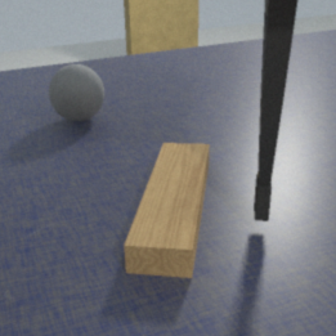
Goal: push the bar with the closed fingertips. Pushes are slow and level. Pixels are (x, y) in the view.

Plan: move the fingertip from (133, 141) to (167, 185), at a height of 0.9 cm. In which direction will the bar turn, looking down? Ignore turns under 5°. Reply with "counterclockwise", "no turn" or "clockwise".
clockwise
